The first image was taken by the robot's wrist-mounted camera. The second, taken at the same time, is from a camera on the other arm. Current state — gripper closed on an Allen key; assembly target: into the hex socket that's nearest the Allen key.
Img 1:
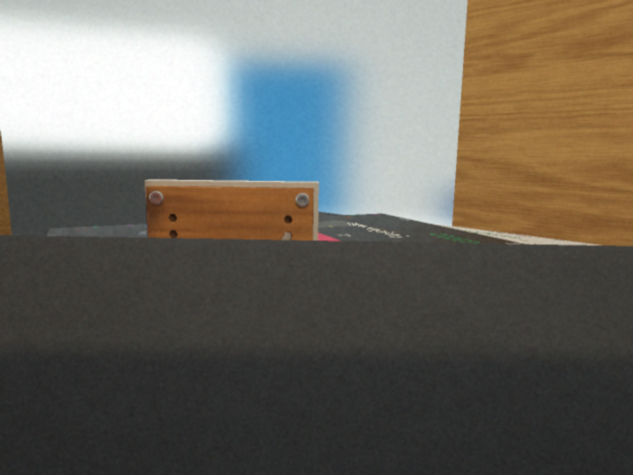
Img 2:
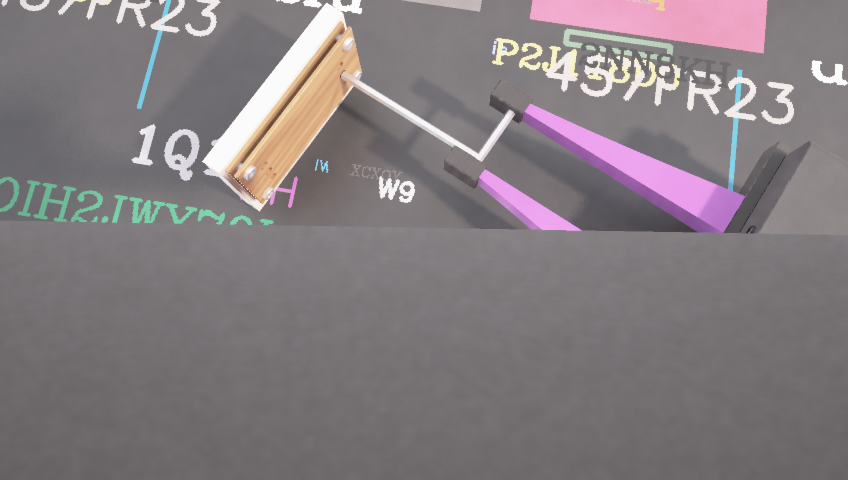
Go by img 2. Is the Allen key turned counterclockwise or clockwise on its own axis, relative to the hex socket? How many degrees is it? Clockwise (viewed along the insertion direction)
Can't tell exactly from this view: probably between 20° clockwise and 11° counterclockwise. I'd look again from closer, or from another side.
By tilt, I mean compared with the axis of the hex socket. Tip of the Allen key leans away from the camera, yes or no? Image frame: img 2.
Yes
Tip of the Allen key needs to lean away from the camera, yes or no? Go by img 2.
No
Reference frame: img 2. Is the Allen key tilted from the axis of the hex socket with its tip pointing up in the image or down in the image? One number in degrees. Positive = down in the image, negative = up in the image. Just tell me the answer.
1
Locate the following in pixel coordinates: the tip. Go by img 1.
[287, 235]
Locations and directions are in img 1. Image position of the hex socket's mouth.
[288, 235]
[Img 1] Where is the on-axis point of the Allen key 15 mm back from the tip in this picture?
[286, 239]
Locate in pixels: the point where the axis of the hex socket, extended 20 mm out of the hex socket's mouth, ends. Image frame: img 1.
[286, 243]
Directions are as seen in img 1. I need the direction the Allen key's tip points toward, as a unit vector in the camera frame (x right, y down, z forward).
[0.00, -0.14, 0.99]
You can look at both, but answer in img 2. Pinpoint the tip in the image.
[342, 74]
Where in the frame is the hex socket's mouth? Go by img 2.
[342, 74]
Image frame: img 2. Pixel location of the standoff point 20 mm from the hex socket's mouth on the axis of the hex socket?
[377, 96]
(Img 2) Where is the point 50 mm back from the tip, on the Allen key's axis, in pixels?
[429, 128]
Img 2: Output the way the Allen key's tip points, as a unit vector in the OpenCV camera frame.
[-0.82, -0.54, 0.18]
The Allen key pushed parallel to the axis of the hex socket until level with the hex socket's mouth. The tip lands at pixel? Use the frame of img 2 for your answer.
[342, 74]
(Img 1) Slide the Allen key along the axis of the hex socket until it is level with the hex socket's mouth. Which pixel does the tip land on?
[287, 235]
